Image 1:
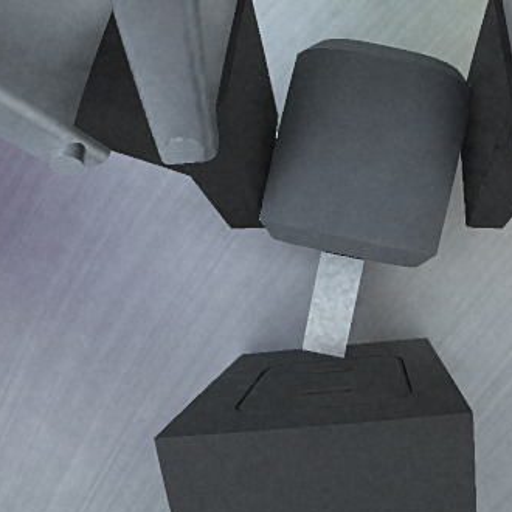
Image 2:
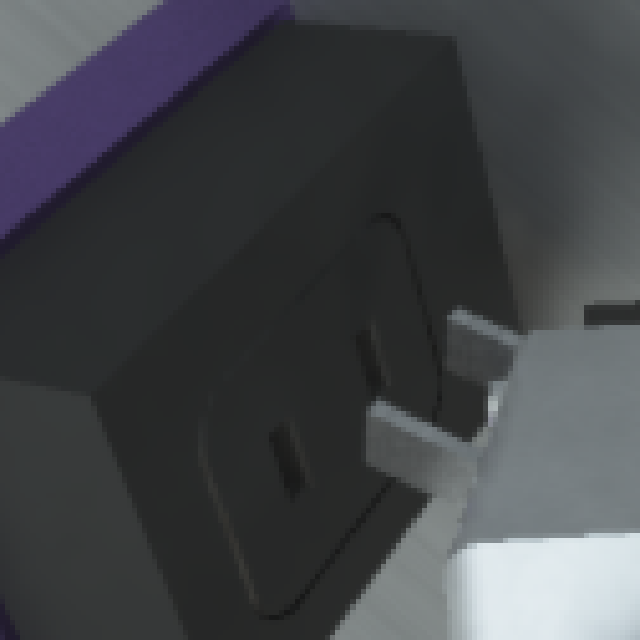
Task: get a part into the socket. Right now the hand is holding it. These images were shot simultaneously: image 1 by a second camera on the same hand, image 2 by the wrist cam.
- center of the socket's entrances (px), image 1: [327, 380]
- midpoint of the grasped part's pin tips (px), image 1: [326, 345]
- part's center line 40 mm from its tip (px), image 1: [380, 98]
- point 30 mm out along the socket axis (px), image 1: [308, 182]
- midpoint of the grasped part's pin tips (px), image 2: [408, 381]
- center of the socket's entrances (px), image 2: [334, 410]
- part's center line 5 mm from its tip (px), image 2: [459, 405]
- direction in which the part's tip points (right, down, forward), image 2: [-0.90, -0.36, 0.25]
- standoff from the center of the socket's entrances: 0.5 cm
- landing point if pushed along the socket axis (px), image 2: [363, 373]
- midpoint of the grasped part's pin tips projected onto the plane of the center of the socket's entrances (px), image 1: [328, 372]
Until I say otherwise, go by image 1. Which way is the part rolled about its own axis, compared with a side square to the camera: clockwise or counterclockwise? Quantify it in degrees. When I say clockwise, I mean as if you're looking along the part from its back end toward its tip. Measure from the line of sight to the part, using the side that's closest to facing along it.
clockwise, 2°
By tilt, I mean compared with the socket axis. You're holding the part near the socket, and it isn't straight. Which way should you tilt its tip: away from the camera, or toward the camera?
toward
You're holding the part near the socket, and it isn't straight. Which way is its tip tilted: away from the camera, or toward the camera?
away
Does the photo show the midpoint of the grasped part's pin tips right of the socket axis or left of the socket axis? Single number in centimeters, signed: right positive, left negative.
0.0
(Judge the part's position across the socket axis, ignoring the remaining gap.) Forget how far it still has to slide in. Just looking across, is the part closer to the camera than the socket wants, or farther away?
farther away
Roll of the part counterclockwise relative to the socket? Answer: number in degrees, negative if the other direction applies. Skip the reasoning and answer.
0
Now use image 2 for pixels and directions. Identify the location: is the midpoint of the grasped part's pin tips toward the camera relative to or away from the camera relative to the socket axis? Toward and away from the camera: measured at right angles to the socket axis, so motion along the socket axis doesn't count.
away
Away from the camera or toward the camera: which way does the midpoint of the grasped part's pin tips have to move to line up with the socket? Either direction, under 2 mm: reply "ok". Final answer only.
toward
